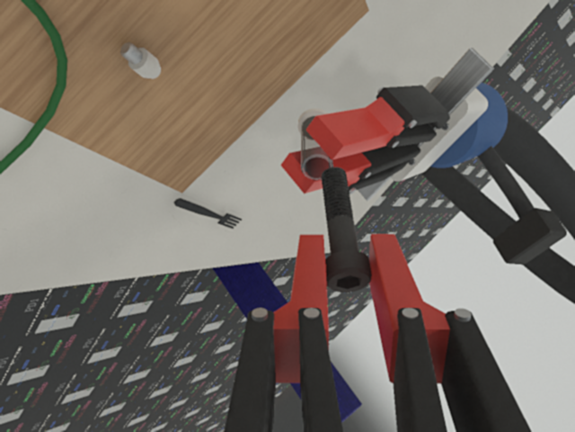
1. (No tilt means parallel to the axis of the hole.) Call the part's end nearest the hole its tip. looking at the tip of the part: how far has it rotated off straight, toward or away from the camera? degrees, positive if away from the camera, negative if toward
-8.8°

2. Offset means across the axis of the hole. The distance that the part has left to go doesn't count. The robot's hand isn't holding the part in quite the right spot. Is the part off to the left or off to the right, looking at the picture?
It's off to the right.

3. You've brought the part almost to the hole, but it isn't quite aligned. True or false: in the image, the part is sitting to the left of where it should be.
False

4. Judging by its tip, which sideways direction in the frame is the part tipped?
Left

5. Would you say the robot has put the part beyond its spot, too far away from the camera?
No
